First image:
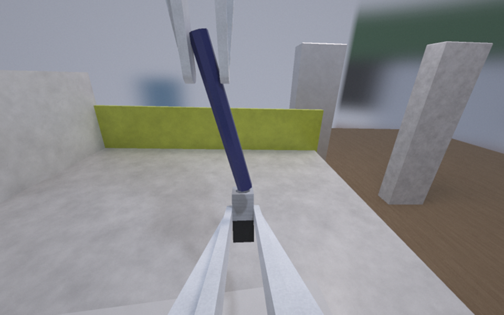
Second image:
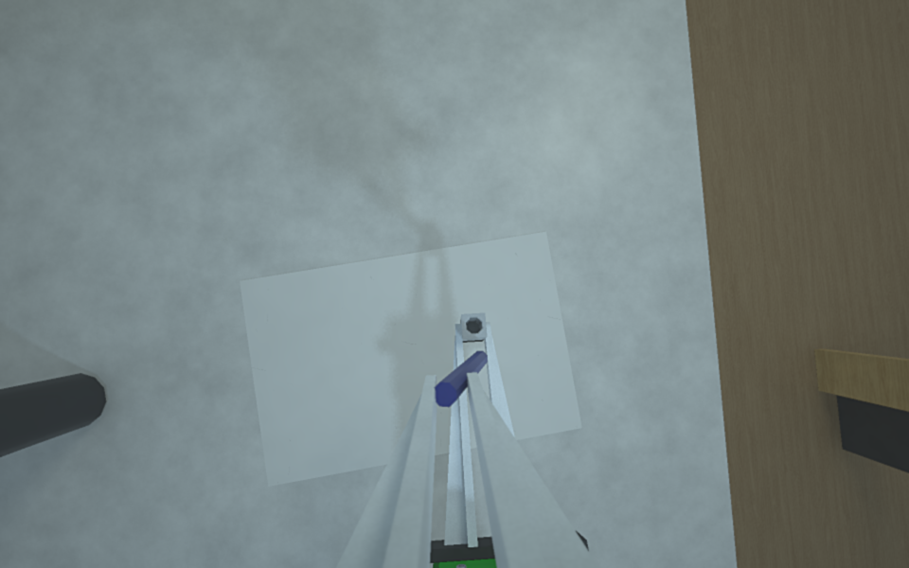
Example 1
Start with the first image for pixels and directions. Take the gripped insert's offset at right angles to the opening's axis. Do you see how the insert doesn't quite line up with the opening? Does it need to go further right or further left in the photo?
It needs to go further left.

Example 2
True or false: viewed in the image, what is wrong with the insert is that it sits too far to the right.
True

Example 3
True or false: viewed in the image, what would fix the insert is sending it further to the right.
False

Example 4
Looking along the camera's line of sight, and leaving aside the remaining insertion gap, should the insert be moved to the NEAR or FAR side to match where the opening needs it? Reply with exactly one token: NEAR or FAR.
FAR

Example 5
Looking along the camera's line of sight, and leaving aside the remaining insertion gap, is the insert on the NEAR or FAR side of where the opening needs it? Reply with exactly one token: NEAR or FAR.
NEAR

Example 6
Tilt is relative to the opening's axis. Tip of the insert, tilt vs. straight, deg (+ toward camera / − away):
-10°

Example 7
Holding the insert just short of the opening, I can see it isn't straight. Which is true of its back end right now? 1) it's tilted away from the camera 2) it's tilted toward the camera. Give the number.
2

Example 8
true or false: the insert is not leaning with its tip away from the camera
false

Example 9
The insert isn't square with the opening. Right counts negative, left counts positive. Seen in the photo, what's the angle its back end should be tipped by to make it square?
-14°

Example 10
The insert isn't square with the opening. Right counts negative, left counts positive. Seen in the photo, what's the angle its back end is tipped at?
14°
